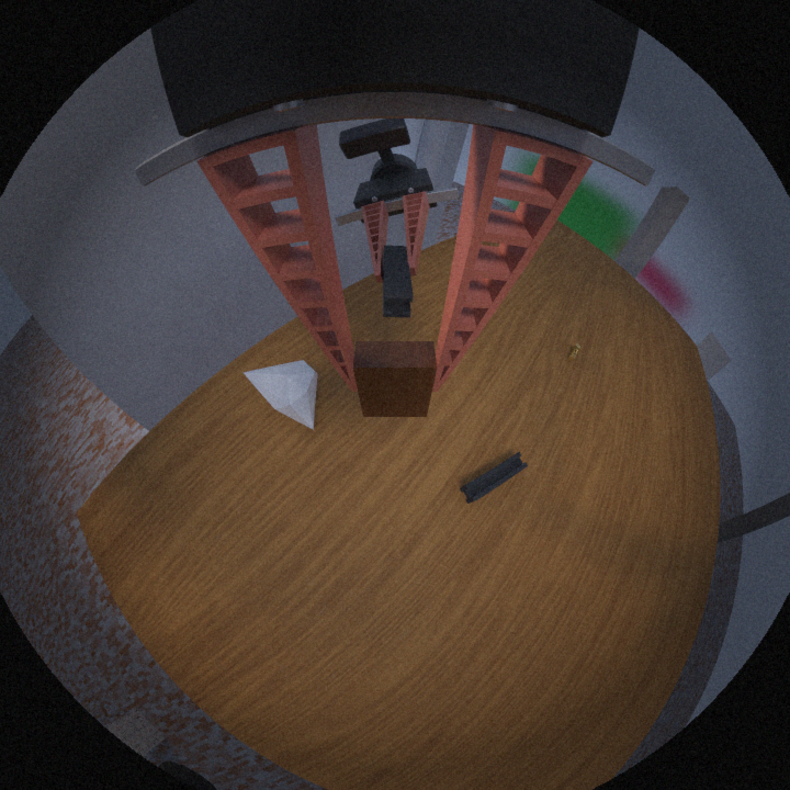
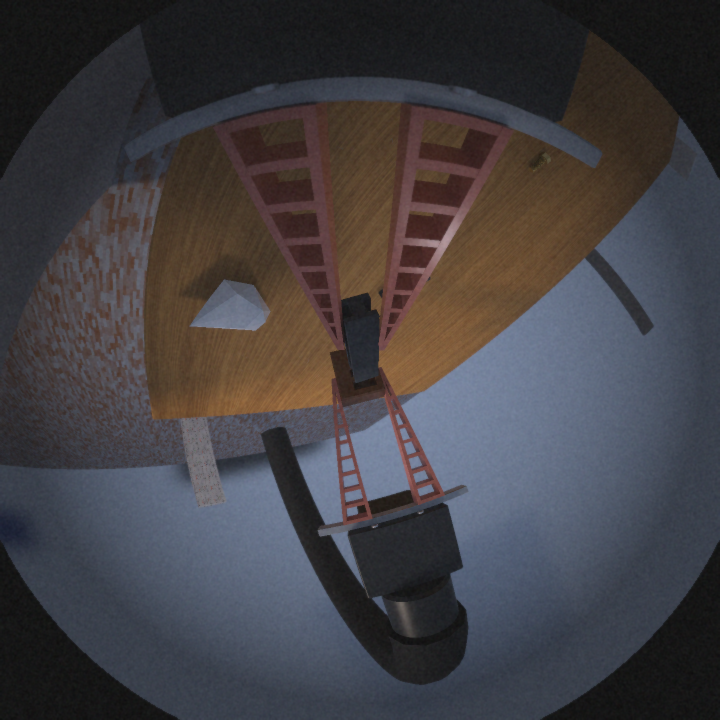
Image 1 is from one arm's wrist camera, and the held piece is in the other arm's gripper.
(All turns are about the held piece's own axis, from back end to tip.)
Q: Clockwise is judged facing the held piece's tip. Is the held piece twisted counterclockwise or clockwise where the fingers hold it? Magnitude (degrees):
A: Clockwise, 19°
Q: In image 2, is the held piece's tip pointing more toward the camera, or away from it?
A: Away
